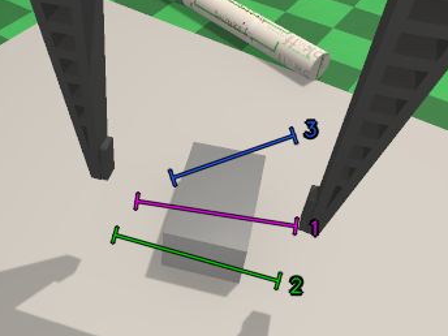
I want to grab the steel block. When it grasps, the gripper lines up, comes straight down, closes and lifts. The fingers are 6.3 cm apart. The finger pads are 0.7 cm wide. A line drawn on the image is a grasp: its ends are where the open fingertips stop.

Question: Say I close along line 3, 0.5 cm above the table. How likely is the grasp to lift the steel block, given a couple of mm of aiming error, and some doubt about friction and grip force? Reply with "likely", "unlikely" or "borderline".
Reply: unlikely
